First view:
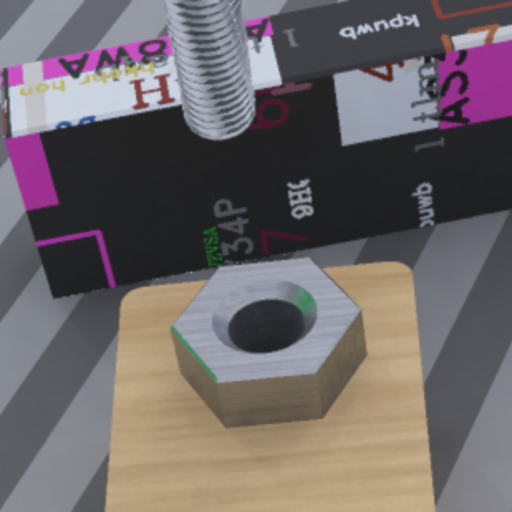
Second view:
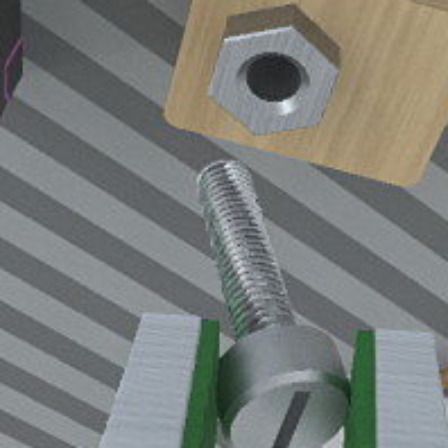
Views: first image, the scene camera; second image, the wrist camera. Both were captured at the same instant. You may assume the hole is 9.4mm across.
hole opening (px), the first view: (264, 316)
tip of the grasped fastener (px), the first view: (220, 112)
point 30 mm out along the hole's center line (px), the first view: (227, 110)
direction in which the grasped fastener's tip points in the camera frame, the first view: [0.08, 0.44, 0.90]
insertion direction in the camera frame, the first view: [0.13, 0.67, 0.73]
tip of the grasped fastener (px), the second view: (222, 179)
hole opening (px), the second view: (272, 84)
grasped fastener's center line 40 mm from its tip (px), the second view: (284, 398)
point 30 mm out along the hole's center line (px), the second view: (258, 198)
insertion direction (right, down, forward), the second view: [0.02, -0.59, 0.81]
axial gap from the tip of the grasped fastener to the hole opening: 26.0 mm
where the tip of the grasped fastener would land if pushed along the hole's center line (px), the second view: (240, 83)
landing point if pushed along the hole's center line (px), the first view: (252, 287)
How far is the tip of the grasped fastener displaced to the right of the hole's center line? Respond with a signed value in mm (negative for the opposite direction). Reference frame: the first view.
-0.8
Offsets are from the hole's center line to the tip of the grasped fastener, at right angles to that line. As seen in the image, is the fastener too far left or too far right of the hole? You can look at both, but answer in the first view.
Too far left
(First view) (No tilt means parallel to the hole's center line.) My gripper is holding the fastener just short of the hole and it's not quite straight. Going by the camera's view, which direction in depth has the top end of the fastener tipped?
Toward the camera
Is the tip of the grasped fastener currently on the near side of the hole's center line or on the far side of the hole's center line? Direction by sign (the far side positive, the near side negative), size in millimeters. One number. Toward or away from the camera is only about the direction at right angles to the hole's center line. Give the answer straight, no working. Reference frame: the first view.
5.4
